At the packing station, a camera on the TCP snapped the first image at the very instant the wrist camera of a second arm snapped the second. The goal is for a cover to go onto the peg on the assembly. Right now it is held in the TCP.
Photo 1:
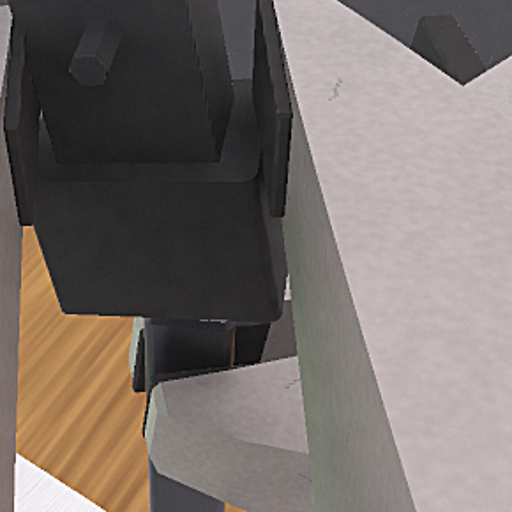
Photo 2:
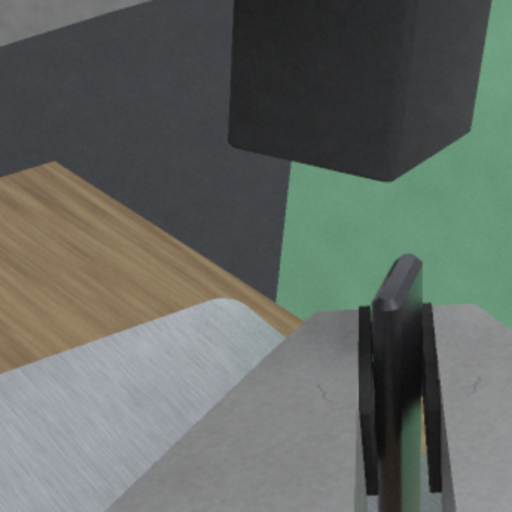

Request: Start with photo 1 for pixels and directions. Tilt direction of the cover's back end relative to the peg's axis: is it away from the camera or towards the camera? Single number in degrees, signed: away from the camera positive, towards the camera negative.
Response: 5.8

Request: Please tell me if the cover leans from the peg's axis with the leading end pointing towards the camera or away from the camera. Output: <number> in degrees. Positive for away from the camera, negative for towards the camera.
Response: -5.8

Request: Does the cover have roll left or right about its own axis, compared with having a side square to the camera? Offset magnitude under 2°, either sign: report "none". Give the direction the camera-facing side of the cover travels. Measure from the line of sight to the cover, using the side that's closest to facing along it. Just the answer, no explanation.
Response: Left
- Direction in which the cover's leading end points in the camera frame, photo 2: [-0.12, 0.87, 0.47]
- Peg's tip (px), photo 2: (398, 275)
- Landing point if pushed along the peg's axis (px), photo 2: (363, 266)
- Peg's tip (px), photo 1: (189, 313)
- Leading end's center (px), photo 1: (180, 265)

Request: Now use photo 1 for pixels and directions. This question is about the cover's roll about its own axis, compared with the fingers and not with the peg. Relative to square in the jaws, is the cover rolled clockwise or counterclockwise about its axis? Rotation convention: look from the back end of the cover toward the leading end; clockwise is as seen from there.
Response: Clockwise
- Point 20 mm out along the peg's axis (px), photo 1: (191, 187)
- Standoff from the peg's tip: 12.5 mm

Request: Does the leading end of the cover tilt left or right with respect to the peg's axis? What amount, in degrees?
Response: 10.1° right

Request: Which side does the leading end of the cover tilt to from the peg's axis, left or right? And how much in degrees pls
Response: 10.1° right
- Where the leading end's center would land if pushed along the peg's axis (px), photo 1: (179, 341)

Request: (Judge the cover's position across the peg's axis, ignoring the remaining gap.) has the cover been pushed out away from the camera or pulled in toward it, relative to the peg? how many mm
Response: pulled in toward the camera, 3.6 mm

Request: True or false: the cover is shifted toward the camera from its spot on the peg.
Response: True
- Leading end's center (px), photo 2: (358, 139)
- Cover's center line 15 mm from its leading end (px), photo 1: (151, 149)

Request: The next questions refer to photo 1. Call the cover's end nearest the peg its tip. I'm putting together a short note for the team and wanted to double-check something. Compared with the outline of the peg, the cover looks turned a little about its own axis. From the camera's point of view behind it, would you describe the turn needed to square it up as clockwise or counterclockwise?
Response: Counterclockwise

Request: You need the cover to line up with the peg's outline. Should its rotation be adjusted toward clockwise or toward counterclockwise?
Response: It should be adjusted toward counterclockwise.
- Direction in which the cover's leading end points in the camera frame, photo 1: [0.22, 0.80, 0.56]

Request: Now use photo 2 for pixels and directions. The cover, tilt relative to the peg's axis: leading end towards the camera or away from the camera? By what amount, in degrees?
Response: 8.6° towards
